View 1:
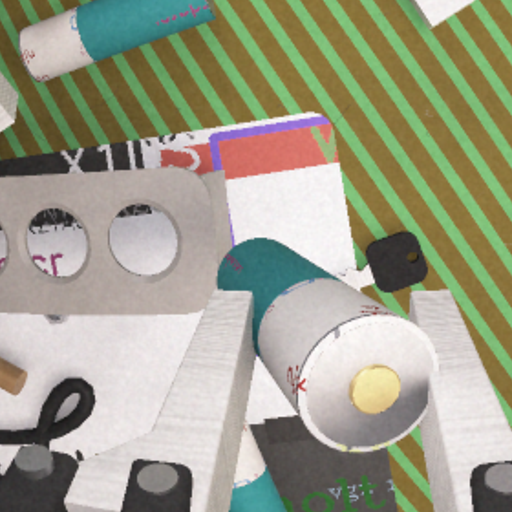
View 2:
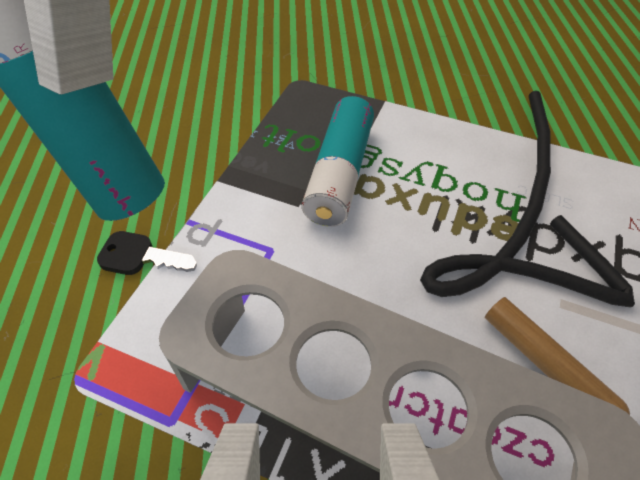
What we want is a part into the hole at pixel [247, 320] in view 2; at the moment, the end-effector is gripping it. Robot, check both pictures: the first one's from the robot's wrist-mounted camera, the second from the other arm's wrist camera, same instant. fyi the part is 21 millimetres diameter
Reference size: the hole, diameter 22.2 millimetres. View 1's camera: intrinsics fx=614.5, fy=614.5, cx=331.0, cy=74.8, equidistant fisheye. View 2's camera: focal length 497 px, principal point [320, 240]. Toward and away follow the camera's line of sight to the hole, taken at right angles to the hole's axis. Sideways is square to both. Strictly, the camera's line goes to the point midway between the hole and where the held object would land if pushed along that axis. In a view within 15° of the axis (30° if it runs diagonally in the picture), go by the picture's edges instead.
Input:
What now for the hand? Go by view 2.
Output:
Swing the part's back end 11 deg right and 16 deg closer to the camera, pivoting on its leading end. Move the part 0.0205 m right and 0.0340 m closer to the camera. Then slide it straight in.
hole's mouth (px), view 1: [140, 241]
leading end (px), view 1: [259, 279]
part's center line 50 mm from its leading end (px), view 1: [325, 344]
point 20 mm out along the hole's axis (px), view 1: [117, 253]
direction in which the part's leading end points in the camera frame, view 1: [-0.33, 0.10, 0.94]
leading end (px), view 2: [131, 196]
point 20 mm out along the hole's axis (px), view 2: [240, 285]
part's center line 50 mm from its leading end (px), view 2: [14, 24]
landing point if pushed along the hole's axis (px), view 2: [157, 258]
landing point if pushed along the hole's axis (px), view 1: [271, 255]
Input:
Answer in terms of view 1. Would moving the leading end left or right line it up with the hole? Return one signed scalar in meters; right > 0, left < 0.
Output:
-0.0396
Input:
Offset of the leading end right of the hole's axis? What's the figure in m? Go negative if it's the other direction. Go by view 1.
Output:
0.0396
